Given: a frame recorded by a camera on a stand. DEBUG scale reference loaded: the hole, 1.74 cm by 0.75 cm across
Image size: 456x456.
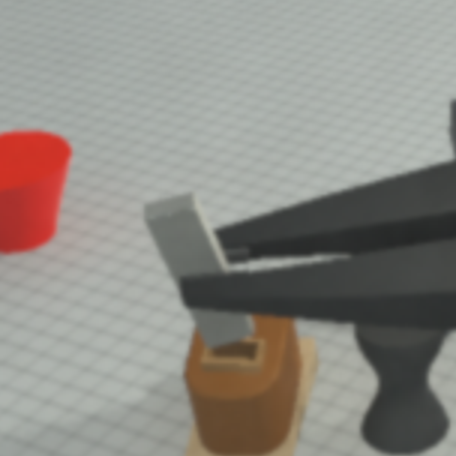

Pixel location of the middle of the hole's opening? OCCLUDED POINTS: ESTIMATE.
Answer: (232, 349)
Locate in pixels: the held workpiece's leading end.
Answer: (230, 334)
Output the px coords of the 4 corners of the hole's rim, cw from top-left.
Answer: (210, 340), (259, 341), (255, 359), (205, 358)
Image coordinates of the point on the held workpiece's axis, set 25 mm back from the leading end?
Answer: (211, 294)
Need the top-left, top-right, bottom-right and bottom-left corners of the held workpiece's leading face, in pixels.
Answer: (206, 332), (252, 320), (254, 336), (207, 349)
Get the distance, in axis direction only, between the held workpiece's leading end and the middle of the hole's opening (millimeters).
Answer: 8.6
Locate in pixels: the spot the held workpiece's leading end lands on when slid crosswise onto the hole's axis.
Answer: (229, 334)
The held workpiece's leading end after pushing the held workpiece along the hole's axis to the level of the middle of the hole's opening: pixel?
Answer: (233, 350)
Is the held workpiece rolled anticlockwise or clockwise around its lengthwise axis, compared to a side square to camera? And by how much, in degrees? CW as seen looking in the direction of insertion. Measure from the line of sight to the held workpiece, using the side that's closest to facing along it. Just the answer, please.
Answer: 17° clockwise
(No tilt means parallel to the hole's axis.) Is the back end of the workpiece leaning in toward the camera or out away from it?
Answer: toward
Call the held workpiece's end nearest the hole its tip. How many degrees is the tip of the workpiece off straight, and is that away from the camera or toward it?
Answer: 3°, away from the camera
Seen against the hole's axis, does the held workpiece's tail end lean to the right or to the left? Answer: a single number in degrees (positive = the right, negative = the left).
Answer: -8
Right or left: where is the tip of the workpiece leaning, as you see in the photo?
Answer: right
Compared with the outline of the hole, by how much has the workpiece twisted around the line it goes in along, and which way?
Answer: Anticlockwise, 14°.
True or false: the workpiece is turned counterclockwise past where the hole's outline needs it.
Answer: True
